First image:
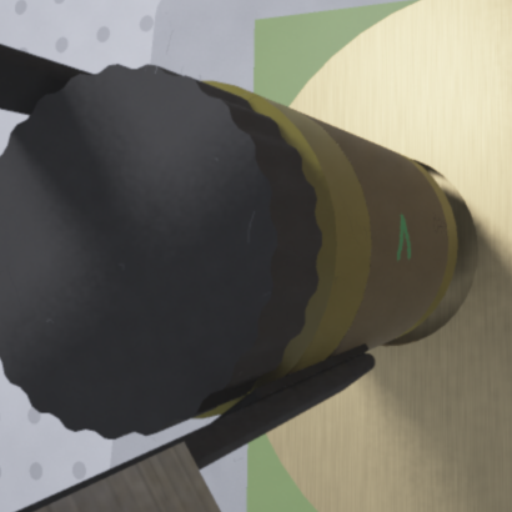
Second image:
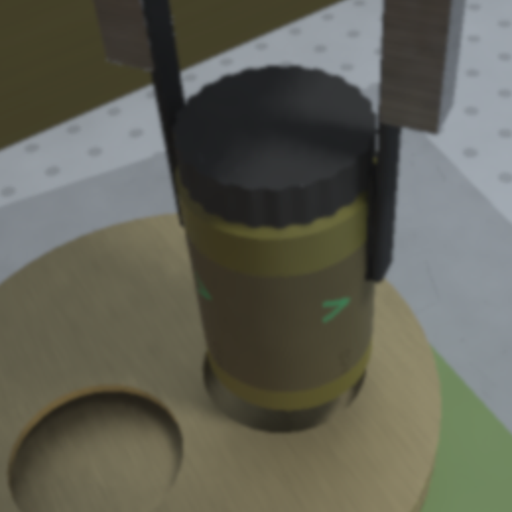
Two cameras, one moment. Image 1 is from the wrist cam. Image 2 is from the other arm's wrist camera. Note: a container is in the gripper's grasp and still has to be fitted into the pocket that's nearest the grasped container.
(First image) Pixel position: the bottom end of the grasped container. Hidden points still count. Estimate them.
(365, 243)
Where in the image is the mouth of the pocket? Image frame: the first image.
(385, 249)
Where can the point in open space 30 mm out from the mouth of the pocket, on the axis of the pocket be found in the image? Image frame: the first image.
(339, 251)
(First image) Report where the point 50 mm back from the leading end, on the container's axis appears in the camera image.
(264, 244)
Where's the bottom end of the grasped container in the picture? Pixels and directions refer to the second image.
(289, 346)
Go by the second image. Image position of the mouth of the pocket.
(283, 363)
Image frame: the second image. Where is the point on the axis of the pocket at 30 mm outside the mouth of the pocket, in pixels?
(279, 303)
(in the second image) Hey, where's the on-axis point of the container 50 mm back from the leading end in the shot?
(282, 233)
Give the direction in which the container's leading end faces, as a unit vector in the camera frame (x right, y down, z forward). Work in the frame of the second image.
[0.05, 0.65, 0.76]
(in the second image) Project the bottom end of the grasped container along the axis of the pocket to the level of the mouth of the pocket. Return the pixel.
(291, 365)
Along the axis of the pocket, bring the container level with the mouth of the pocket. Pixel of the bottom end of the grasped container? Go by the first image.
(379, 243)
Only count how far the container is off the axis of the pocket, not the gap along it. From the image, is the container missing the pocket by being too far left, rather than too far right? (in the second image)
No
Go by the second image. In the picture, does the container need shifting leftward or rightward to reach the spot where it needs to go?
It needs shifting leftward.
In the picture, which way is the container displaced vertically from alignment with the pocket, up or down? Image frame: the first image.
Up
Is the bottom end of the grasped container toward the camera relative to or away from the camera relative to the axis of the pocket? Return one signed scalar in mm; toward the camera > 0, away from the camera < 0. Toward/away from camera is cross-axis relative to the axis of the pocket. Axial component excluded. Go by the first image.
-1.8
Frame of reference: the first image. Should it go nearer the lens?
Yes
